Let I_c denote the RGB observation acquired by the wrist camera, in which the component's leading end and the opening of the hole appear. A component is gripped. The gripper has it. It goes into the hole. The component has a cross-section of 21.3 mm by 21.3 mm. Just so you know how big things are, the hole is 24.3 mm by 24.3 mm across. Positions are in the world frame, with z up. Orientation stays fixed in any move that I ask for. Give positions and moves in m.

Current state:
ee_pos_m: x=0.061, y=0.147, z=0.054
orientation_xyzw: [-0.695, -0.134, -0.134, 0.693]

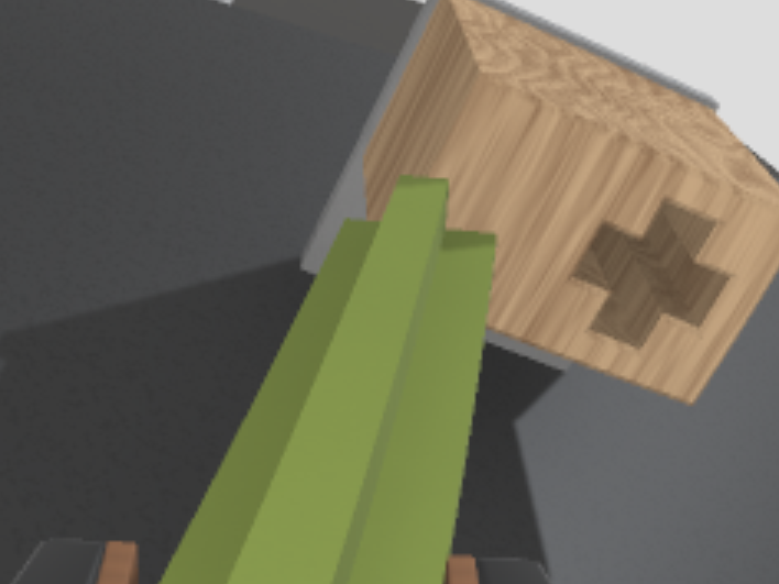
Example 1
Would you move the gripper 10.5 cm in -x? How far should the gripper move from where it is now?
x=-0.105, y=0.000, z=0.000
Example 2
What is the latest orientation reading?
[-0.695, -0.134, -0.134, 0.693]
